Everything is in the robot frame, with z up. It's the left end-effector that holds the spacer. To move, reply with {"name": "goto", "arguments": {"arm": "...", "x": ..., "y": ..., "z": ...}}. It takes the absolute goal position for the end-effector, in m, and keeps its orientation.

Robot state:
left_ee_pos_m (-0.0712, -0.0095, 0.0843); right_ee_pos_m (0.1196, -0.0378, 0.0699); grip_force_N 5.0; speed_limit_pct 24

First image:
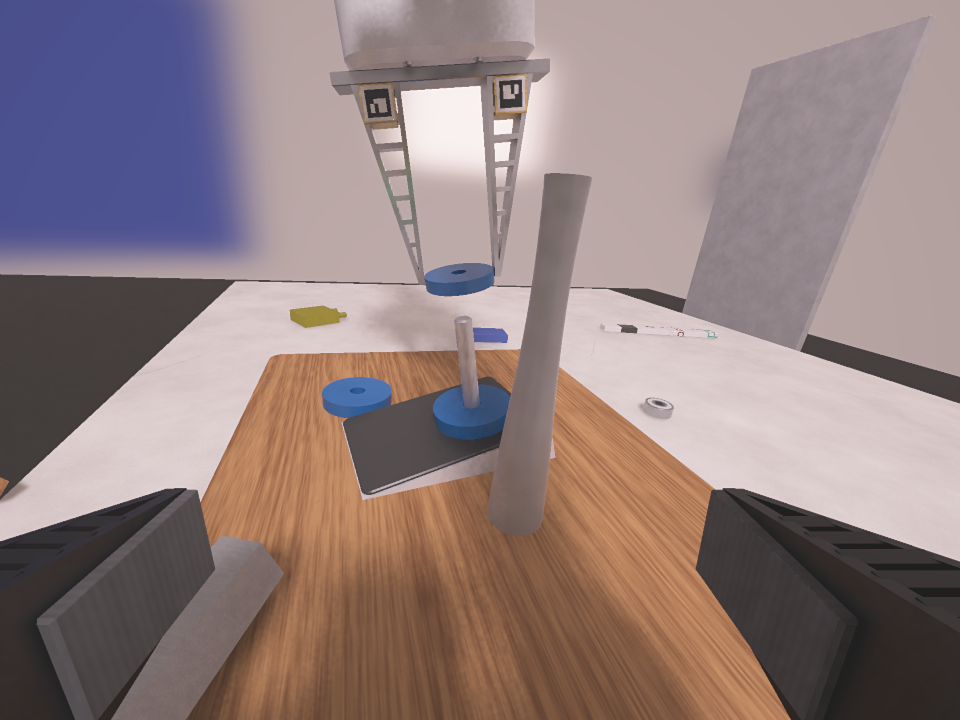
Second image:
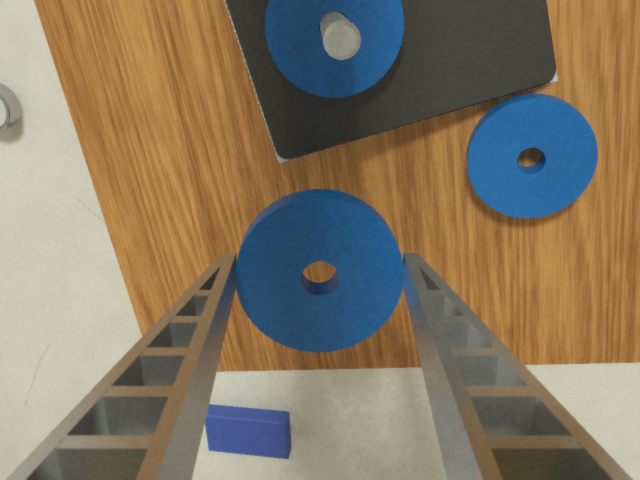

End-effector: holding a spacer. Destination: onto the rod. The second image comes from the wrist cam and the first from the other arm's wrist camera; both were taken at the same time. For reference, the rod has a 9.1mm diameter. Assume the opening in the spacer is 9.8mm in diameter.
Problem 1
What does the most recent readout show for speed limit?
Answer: 24%
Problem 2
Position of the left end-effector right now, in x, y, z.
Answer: (-0.0712, -0.0095, 0.0843)
